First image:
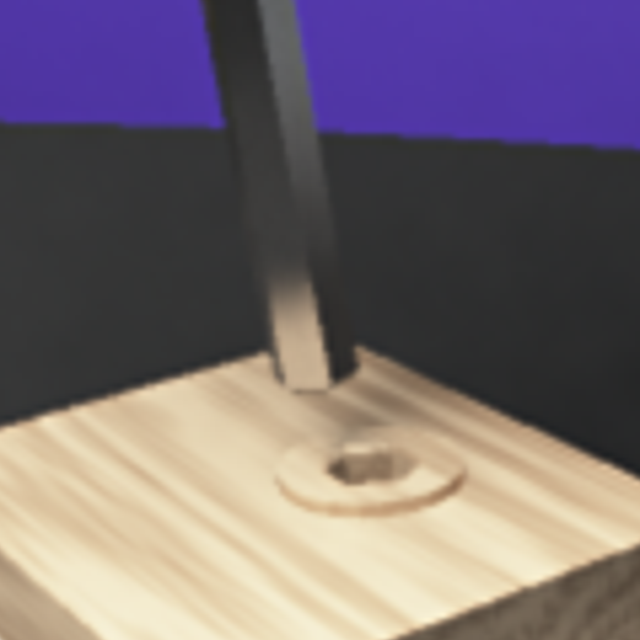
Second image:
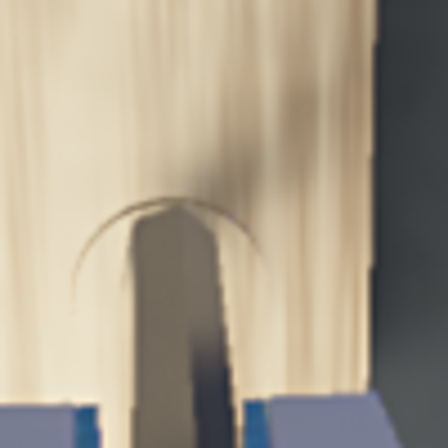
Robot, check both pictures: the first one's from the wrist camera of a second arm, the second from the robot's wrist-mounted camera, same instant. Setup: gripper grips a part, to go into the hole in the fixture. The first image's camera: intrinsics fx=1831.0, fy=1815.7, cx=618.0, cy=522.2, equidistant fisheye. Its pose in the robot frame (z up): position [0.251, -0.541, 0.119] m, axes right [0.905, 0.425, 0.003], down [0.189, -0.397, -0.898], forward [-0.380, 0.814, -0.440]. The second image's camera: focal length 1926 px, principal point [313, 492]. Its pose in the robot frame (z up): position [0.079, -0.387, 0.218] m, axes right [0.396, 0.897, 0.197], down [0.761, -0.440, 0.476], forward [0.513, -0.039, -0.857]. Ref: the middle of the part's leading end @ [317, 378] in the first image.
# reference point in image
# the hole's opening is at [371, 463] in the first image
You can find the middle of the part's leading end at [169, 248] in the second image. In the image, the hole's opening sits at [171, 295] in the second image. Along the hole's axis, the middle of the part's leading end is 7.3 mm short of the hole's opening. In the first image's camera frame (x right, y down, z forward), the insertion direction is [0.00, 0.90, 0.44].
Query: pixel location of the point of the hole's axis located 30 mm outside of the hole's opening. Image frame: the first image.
[356, 181]

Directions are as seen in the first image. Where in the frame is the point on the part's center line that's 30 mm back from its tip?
[265, 103]

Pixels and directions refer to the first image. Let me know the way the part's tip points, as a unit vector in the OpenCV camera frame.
[0.11, 0.87, 0.48]

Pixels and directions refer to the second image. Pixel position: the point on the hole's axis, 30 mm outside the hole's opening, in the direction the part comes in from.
[218, 432]

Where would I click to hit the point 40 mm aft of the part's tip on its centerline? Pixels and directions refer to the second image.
[177, 428]

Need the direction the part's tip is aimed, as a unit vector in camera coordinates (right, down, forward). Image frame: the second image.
[-0.08, -0.45, 0.89]

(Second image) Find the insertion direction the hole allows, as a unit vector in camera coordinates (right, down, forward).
[-0.20, -0.48, 0.86]

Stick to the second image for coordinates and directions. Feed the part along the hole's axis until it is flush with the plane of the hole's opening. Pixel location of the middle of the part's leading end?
[159, 220]

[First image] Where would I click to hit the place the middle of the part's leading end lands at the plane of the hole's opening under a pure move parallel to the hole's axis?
[322, 442]

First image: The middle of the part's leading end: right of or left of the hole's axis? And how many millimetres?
Left, 4.9 mm

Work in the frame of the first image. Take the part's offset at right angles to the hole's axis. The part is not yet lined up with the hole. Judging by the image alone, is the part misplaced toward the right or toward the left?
Toward the left

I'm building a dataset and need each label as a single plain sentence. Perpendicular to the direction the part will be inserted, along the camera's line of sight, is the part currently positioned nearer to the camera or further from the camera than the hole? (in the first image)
It is positioned further from the camera.

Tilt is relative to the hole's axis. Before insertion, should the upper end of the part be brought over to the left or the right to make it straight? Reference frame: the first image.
right

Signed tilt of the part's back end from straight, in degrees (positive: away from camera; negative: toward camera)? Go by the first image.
-2°

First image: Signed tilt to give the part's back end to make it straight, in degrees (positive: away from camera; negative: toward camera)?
+2°

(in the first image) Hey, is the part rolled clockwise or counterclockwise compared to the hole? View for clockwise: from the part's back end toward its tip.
Clockwise

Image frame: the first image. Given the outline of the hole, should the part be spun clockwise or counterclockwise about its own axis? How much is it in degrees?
Counterclockwise, 14°
